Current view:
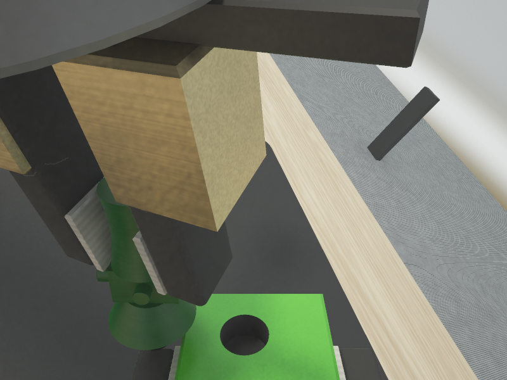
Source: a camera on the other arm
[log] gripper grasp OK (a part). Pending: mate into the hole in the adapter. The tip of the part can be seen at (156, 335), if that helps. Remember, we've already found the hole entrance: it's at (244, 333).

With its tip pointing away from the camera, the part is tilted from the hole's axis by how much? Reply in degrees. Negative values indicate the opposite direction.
+1
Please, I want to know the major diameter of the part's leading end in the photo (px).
37
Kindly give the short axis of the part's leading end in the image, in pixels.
28
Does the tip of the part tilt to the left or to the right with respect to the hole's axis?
left
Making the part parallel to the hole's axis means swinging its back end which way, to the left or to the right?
left
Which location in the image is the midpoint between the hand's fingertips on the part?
(148, 258)
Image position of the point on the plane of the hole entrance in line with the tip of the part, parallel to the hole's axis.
(156, 335)
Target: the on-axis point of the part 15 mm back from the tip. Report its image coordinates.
(151, 302)
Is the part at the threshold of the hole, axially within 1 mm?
yes
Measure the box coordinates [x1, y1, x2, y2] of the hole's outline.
[219, 314, 269, 355]
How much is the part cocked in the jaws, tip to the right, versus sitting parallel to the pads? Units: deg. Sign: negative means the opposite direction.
-2
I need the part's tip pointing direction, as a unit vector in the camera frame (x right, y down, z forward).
[-0.04, 0.85, 0.53]
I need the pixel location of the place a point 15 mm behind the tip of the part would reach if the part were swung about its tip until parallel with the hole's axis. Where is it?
(150, 301)
